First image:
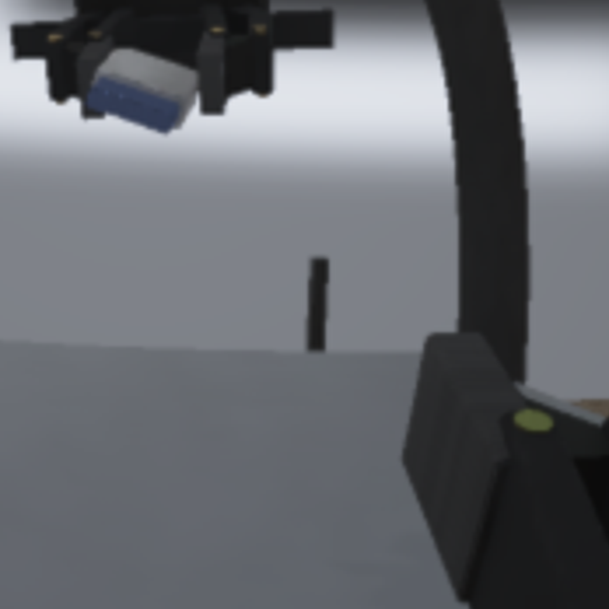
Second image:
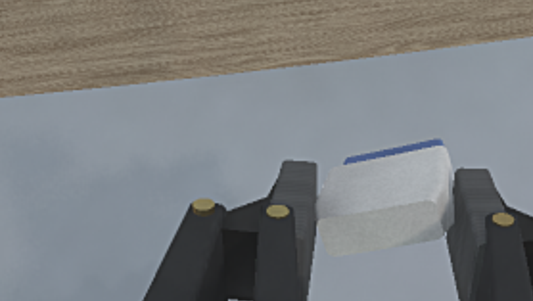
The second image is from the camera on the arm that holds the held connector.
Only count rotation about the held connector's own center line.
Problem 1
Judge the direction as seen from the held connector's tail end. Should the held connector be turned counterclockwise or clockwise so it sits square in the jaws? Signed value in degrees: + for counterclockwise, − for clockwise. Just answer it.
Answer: -19

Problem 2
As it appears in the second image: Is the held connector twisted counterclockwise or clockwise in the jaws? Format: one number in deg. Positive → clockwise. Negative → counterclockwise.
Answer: -19

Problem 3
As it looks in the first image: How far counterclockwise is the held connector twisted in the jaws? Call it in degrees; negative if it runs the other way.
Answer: -19

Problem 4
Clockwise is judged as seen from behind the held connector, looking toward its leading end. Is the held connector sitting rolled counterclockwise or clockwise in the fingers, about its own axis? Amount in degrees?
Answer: counterclockwise, 19 degrees
